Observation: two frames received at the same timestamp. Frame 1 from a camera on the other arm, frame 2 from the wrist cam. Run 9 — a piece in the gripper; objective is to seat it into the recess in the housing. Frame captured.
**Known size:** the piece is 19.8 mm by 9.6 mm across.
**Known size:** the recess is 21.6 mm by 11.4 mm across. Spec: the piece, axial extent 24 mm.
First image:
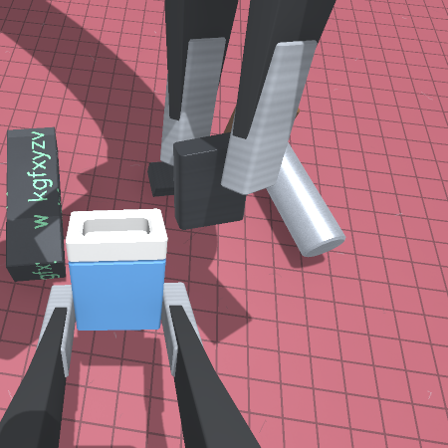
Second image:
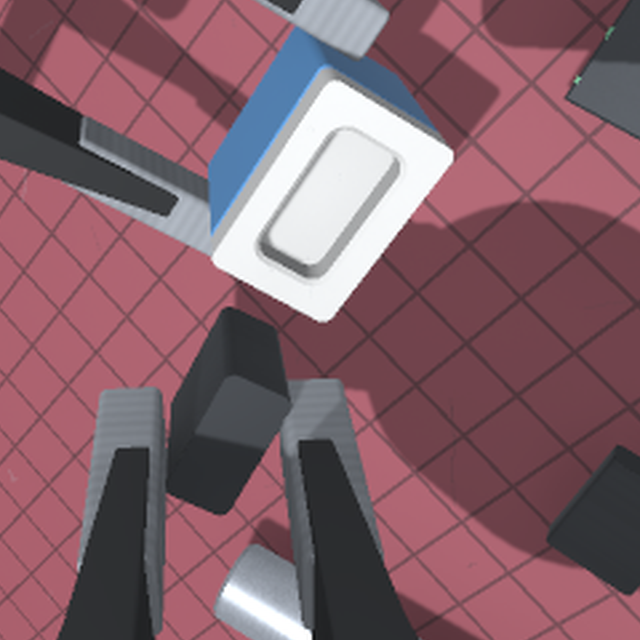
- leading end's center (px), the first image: (207,217)
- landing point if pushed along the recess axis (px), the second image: (223,364)
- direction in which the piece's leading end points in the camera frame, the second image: [0.04, -0.40, 0.92]
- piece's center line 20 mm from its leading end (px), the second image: (226,432)
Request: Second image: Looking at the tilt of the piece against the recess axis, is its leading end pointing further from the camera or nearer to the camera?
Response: further
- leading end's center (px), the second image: (223,369)
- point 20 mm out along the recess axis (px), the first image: (114,164)
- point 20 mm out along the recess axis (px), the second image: (349,273)
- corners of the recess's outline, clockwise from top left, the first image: (83,217), (147,215), (150,233), (81,235)
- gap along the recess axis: 0.15 cm
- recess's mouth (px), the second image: (328,209)
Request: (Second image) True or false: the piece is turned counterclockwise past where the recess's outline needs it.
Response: True
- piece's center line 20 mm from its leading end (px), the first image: (211,157)
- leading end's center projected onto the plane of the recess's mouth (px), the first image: (207,221)
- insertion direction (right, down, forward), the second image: [0.03, -0.52, 0.86]
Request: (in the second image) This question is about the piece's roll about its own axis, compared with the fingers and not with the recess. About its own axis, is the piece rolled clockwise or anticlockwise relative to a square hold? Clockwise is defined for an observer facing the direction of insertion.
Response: clockwise
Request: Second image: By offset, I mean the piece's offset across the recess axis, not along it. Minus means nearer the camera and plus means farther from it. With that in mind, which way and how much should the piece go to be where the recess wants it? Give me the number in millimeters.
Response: -22.5 mm
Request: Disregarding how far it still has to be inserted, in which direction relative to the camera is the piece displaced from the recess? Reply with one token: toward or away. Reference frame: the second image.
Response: away
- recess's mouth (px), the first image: (115,225)
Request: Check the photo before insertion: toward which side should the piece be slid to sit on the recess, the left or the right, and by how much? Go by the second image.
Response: The right, 18.9 mm
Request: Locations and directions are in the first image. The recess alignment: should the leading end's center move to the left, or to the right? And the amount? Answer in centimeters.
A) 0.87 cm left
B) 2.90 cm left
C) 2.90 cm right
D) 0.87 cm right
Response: B
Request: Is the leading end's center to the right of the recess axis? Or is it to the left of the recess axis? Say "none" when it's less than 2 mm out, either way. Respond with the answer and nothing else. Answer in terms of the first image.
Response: right
